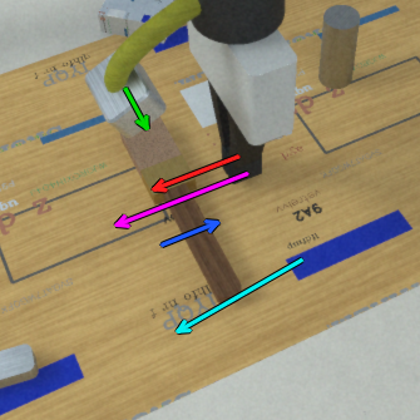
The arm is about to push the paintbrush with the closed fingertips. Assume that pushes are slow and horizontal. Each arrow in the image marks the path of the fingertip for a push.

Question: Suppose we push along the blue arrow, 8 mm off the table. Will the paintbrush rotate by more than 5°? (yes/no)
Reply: yes
